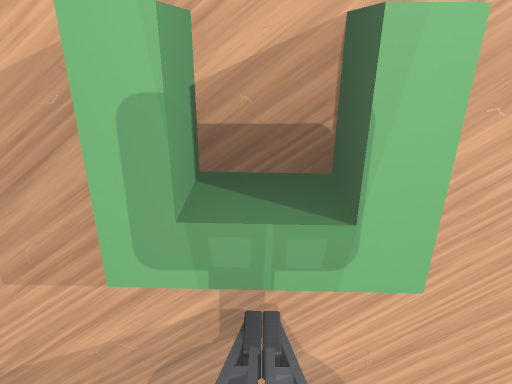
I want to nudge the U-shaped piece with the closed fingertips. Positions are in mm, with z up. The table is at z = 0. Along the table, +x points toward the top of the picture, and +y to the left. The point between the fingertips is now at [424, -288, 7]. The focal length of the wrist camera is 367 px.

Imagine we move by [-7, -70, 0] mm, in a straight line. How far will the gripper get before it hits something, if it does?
All the way
